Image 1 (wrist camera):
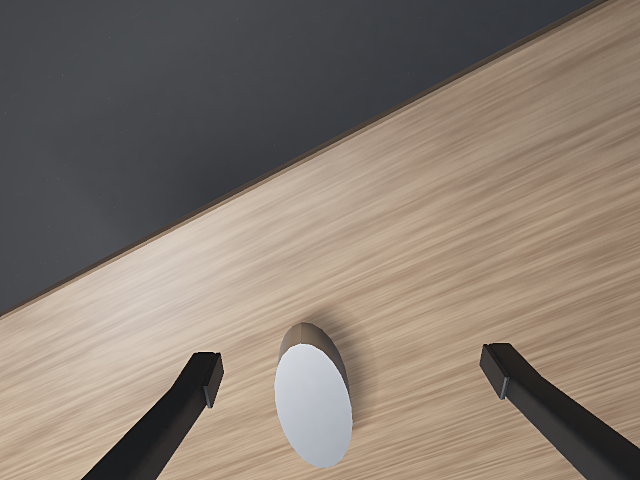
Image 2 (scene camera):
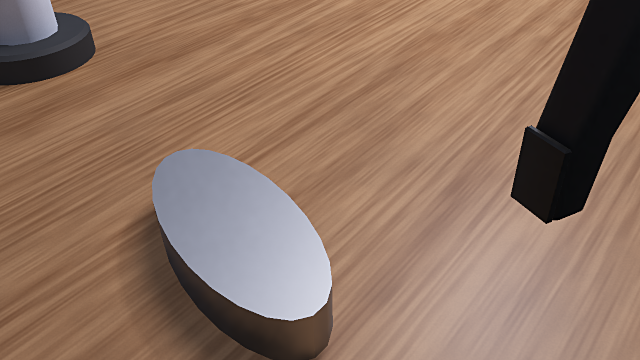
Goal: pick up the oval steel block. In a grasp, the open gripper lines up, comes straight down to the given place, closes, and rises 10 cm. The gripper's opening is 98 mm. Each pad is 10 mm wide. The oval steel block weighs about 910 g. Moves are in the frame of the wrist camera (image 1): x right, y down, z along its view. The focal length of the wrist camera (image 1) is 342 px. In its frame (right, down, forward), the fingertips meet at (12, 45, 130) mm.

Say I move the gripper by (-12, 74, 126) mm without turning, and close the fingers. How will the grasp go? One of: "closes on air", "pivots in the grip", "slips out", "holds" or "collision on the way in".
holds

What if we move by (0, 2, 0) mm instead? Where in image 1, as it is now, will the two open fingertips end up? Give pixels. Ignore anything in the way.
(222, 368) and (480, 360)

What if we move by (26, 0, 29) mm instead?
(296, 339) and (507, 333)

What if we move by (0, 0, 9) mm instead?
(228, 354) and (470, 346)

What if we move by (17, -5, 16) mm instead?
(273, 337) and (504, 330)
